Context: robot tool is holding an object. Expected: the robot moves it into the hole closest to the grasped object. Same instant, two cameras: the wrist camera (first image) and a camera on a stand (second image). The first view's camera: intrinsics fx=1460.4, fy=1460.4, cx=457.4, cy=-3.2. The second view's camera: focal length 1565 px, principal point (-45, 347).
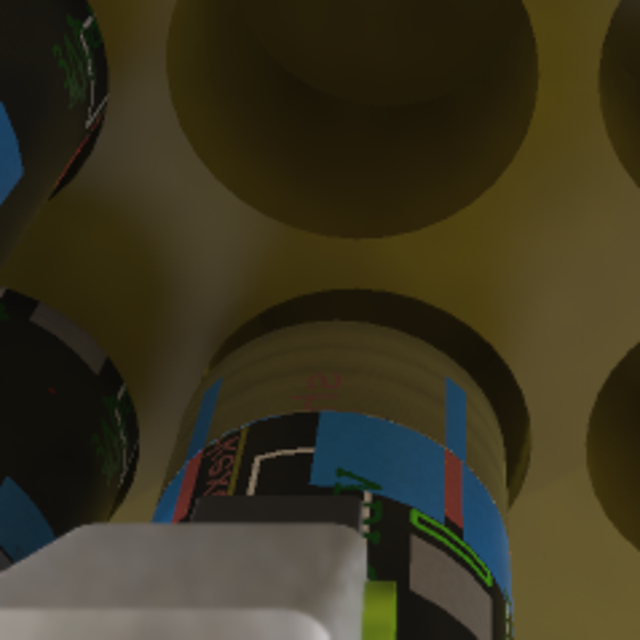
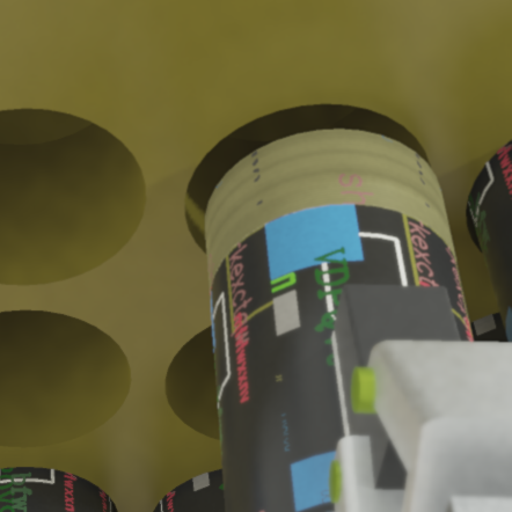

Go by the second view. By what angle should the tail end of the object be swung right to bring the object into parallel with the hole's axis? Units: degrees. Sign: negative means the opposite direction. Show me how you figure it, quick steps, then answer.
Tip at (321, 215)
10 mm back along its center line: (329, 266)
If it were straight, that would be at (332, 266)
The difference has a component of 3.0 px left
At about 7.46 px/mm, that's 3.0 / 7.46 = 0.4 mm
Its tail end leans asin(0.4 / 10) = 2° that way, so its tip points right
Final answer: 2
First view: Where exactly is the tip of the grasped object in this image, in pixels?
(341, 461)
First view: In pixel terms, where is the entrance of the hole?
(361, 437)
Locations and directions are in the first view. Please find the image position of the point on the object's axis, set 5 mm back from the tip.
(337, 493)
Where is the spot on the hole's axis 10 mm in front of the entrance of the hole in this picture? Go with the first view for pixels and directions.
(350, 501)
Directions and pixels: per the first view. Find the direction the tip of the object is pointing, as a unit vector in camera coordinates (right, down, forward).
[0.00, -0.33, 0.94]
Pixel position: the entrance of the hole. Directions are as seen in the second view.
(306, 198)
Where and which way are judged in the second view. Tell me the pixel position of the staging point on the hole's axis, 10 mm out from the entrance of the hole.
(316, 247)
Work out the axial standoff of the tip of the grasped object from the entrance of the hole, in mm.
3.7 mm
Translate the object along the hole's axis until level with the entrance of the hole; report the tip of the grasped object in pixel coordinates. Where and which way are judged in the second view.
(318, 197)
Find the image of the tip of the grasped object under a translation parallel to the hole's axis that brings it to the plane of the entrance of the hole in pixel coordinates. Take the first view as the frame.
(345, 438)
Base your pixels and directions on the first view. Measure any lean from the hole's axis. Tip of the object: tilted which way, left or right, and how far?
2° to the left
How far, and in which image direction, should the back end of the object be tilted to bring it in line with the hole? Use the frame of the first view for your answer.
2° to the left
